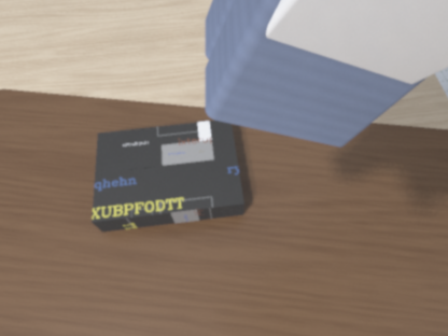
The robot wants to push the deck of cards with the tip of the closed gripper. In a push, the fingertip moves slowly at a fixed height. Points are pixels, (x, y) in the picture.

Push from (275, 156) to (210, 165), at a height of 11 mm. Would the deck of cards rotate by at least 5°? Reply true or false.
false

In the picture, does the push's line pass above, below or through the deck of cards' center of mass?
Through it
